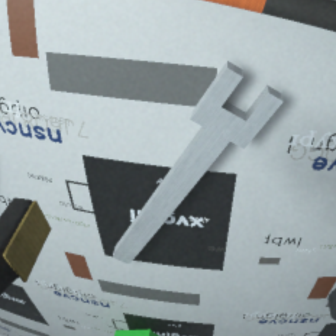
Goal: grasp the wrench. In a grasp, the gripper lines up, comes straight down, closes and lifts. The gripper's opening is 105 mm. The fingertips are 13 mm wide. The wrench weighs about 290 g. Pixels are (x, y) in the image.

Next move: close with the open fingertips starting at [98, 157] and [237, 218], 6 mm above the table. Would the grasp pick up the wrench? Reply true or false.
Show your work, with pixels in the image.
Way in: clear.
The fingers overlap it by 4 mm from their tips.
Width at the pads: 16 mm
Once gripped, the pads press on it head-on.
Weight: about 290 g
Center of mass: [177, 184], 8 mm horizontally from the middle of where it's gripped
The pads can hold that.
Answer: true
